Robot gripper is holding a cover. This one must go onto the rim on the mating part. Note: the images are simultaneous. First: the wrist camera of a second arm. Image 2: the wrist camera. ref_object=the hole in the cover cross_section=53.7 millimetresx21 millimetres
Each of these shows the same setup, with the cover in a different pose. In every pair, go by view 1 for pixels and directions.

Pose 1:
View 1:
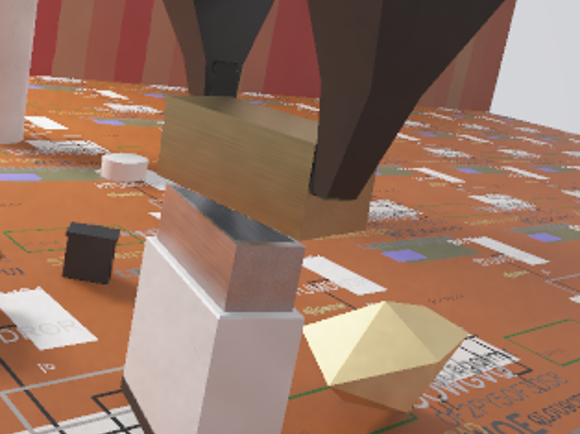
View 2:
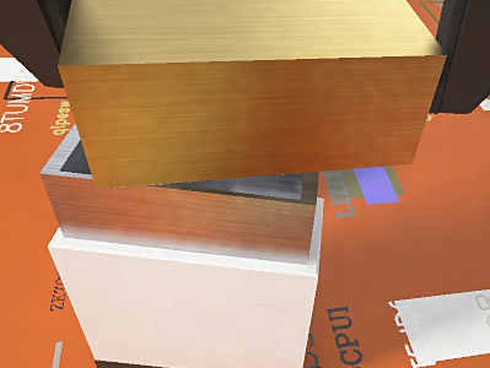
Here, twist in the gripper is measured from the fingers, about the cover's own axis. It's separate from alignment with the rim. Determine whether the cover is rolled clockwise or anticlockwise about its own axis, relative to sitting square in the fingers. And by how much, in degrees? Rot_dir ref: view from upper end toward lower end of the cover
17 degrees anticlockwise

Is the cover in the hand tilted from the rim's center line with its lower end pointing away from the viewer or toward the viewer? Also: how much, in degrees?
1 degree away

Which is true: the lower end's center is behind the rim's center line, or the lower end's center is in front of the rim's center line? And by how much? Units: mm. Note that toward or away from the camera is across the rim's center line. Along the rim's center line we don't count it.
11.7 mm in front

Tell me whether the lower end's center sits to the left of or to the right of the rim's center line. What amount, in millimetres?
6.0 mm right

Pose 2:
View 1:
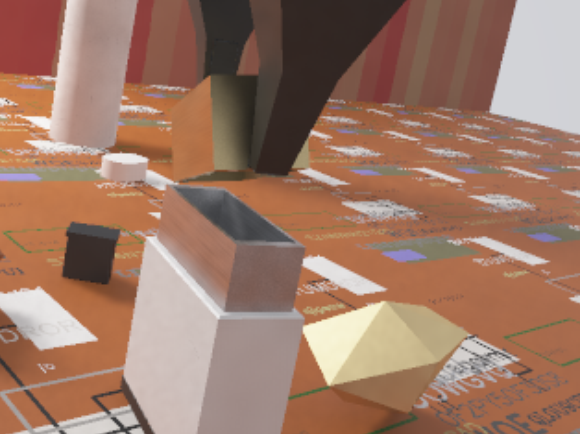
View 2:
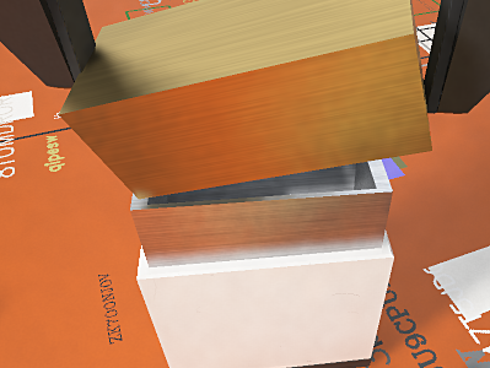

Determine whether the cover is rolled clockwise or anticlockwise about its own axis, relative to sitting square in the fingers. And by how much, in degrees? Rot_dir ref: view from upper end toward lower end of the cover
1 degree anticlockwise

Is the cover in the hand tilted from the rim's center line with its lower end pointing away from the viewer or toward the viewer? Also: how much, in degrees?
15 degrees toward

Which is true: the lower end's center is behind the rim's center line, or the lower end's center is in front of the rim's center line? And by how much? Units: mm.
4.6 mm in front

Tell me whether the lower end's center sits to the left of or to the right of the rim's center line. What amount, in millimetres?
0.8 mm left

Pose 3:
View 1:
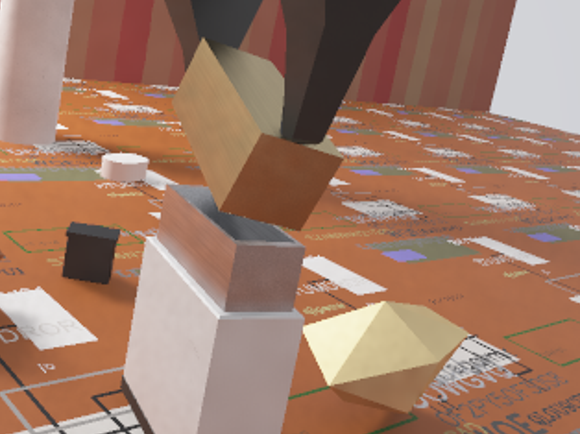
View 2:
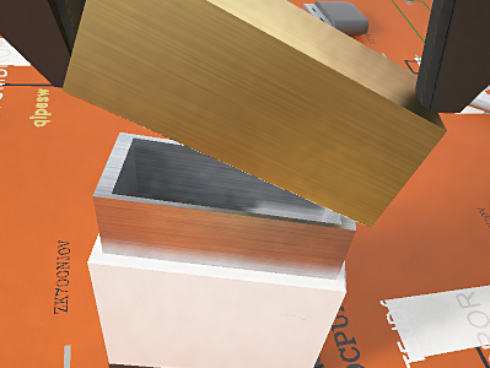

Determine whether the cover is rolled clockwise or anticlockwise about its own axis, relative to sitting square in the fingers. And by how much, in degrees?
5 degrees anticlockwise

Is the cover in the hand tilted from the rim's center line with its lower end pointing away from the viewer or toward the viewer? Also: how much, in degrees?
12 degrees away

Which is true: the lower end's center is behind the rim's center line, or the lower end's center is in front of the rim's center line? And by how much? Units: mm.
1.1 mm in front

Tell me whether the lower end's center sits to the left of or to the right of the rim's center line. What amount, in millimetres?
2.6 mm left
